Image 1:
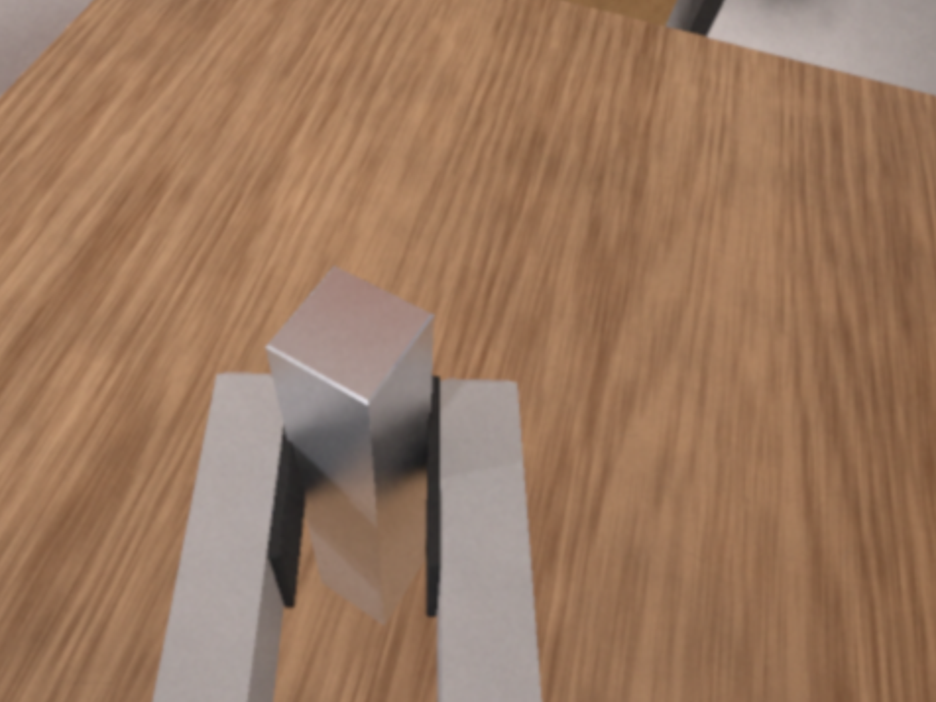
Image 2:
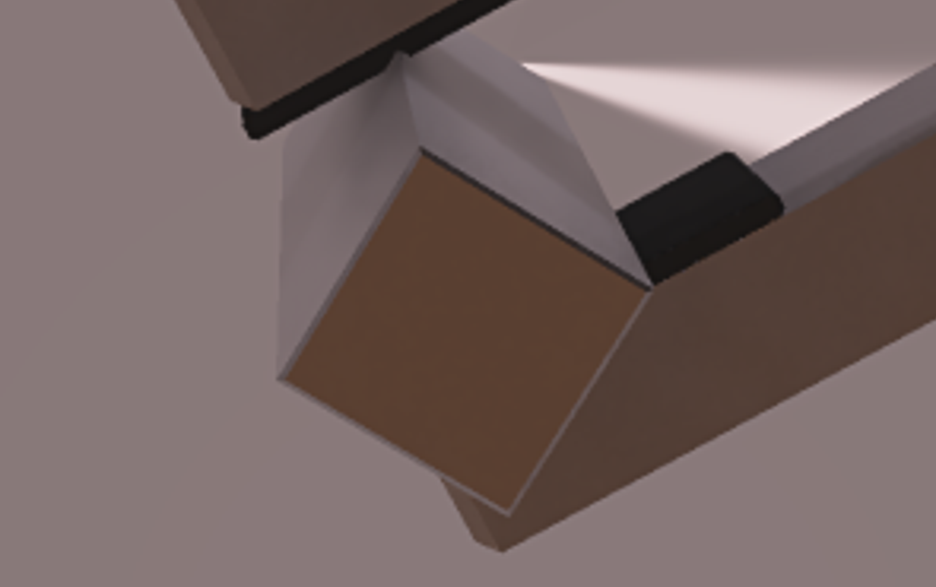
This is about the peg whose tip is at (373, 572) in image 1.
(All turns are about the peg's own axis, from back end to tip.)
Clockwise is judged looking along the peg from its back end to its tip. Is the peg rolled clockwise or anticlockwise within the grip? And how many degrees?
clockwise, 30°

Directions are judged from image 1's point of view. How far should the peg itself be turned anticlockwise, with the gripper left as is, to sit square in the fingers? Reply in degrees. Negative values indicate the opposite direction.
30

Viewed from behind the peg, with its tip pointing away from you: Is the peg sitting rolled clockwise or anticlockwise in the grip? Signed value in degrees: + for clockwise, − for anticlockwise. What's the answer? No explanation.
30

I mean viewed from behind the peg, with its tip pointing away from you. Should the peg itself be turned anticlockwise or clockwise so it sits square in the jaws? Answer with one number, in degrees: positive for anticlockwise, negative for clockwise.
30
